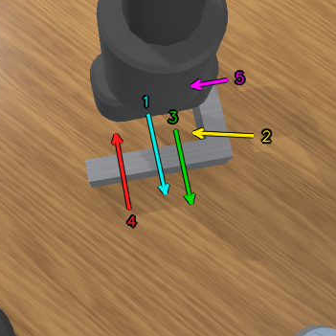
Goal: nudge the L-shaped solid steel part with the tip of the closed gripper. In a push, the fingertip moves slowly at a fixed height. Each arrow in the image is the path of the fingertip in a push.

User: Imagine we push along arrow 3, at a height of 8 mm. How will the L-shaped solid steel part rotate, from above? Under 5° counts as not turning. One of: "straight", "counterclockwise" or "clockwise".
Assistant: straight
